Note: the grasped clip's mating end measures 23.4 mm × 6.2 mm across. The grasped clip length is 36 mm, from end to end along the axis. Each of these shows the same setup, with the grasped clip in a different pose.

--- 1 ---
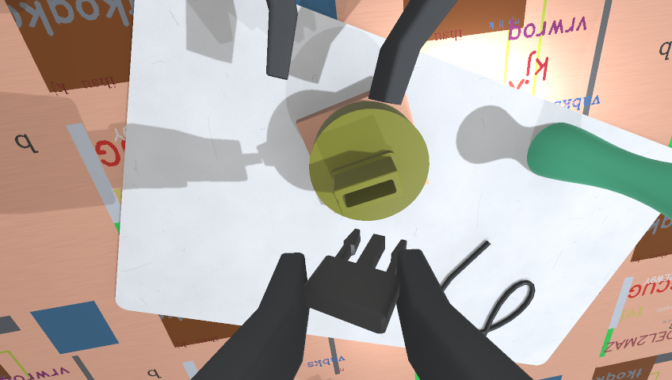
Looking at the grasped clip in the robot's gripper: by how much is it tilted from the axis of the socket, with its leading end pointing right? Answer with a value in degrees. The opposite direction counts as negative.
26
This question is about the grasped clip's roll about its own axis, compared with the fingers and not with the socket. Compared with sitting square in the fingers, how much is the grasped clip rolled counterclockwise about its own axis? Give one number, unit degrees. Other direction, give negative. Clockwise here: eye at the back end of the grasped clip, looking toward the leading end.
1
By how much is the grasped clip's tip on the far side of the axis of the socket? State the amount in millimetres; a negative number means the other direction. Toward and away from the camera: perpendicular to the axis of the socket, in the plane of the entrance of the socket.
8.8

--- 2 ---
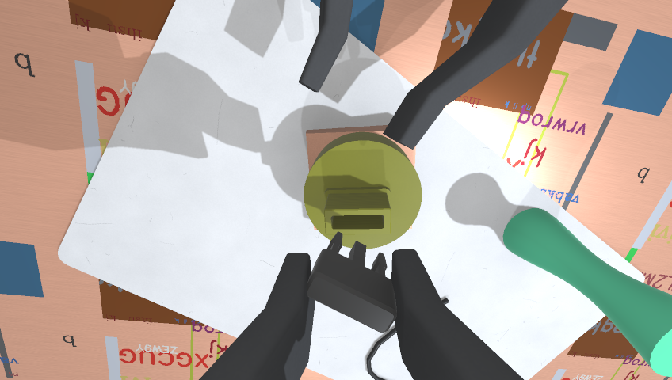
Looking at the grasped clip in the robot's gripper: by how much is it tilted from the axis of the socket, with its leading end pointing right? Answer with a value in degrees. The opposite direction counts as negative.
4
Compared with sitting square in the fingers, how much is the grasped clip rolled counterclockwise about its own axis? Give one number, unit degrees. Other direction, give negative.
-28
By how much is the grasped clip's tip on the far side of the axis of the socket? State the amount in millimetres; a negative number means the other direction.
2.8

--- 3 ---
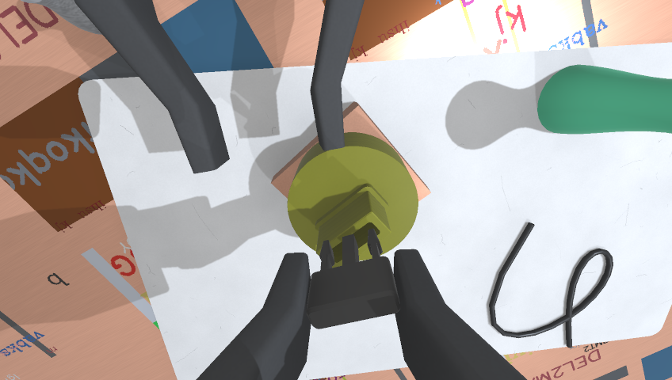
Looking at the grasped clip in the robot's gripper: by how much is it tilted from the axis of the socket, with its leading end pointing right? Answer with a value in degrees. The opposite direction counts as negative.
0
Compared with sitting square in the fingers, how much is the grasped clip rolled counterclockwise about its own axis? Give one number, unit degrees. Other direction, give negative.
15
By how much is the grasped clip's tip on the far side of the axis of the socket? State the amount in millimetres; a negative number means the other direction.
-2.5

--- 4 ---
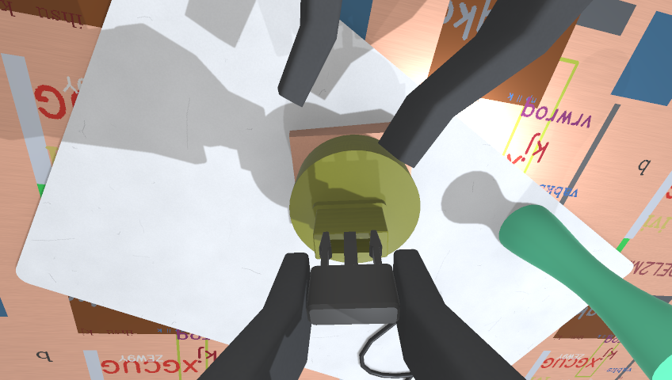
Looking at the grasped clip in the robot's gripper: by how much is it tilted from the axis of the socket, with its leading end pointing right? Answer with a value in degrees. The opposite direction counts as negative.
0
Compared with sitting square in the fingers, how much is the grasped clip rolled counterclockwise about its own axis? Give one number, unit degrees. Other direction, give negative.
0
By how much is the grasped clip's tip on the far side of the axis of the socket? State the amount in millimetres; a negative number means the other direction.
-5.5

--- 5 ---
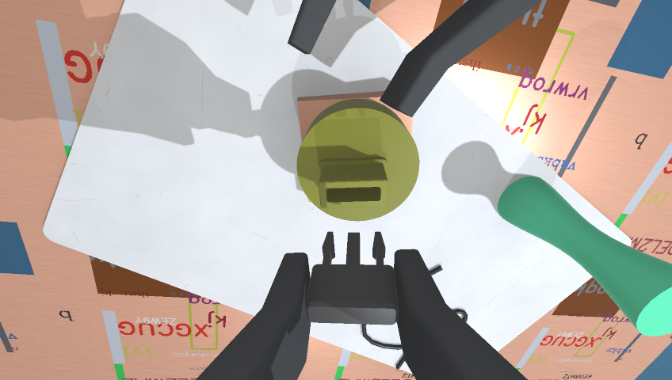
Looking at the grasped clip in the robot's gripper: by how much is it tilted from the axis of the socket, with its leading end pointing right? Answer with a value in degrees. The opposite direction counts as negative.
2
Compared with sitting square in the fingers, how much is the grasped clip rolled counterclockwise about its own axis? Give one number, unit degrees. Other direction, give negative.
0
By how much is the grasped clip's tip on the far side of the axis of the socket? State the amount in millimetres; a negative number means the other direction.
9.0

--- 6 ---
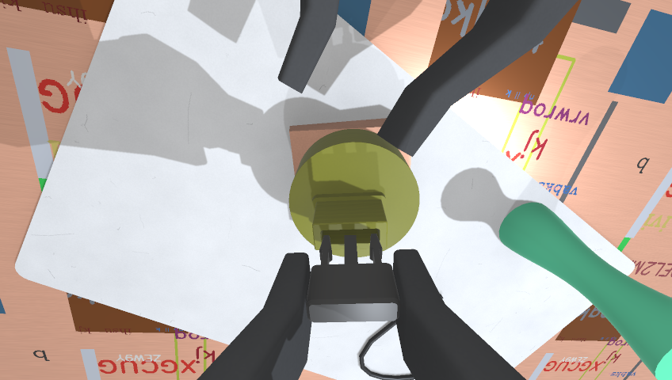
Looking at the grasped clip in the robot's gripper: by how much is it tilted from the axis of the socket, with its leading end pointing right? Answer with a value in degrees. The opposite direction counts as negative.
0
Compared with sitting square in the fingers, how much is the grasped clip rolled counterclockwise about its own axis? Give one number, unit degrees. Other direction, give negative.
0
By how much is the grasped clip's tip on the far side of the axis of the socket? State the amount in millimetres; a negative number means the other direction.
0.0

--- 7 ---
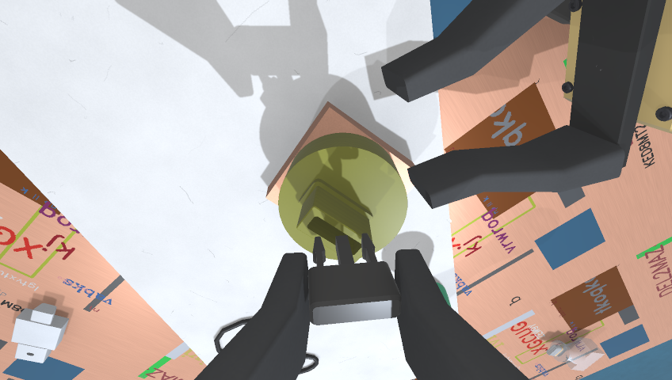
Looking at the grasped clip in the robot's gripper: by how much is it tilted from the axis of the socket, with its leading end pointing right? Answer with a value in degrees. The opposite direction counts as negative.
-7
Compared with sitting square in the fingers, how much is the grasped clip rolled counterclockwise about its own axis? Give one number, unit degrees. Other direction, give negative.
-3
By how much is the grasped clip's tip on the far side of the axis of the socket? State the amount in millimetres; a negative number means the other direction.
-0.1

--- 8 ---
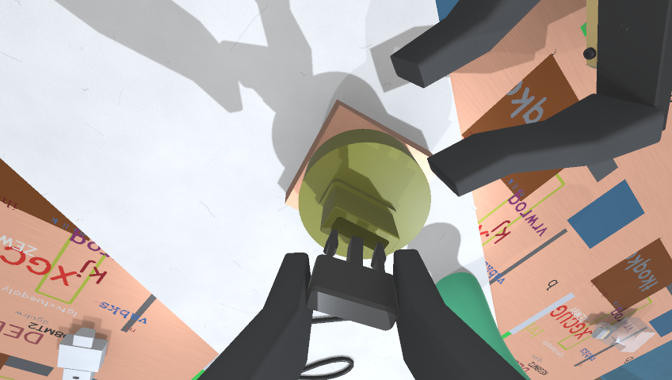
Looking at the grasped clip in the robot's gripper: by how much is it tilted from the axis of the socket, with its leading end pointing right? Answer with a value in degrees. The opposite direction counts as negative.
4
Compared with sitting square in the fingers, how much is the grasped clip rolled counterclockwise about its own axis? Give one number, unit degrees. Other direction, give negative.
-19
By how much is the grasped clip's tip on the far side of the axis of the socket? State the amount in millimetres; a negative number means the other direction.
2.6
